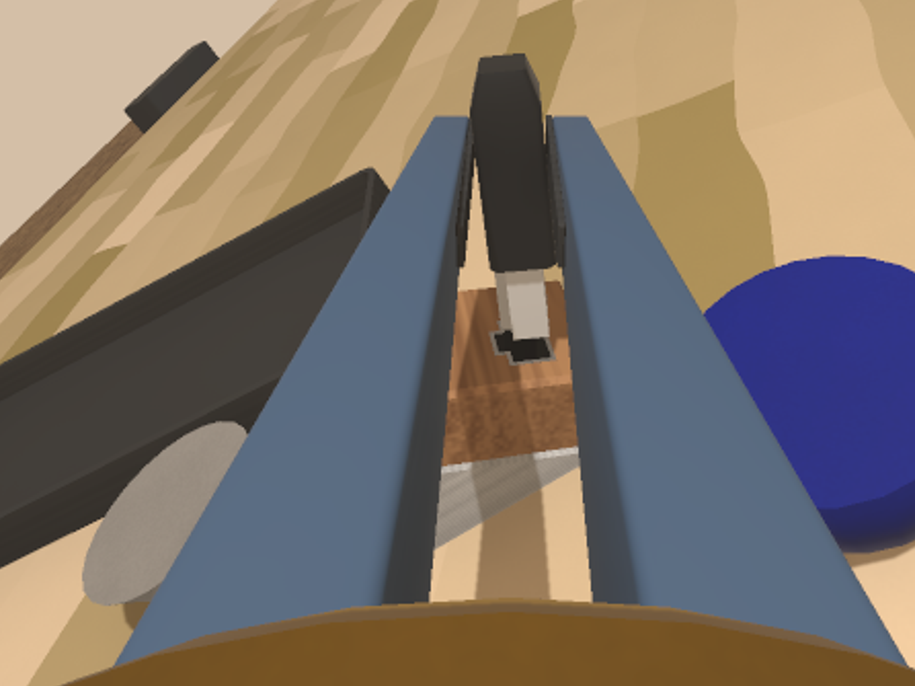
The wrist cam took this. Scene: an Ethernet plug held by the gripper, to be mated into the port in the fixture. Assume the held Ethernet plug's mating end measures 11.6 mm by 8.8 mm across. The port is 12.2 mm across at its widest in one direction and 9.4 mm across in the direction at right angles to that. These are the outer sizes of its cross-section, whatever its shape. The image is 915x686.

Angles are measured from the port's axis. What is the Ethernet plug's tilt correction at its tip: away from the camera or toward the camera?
The tip needs 1.7° away from the camera.

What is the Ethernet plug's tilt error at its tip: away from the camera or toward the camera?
The tip is off by 1.7° toward the camera.

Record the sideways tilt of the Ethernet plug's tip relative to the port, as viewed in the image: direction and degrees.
Right, 6.0°

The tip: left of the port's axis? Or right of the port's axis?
Right

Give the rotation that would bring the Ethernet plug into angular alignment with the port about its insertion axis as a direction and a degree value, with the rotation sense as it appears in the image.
anticlockwise 10.8 deg

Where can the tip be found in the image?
(530, 320)

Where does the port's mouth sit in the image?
(525, 339)

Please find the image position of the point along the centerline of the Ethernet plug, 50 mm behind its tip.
(502, 67)

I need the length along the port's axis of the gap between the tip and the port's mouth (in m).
0.005 m

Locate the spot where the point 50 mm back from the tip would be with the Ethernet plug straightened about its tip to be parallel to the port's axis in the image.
(533, 68)

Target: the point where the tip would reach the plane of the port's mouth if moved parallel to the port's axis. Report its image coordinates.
(530, 342)
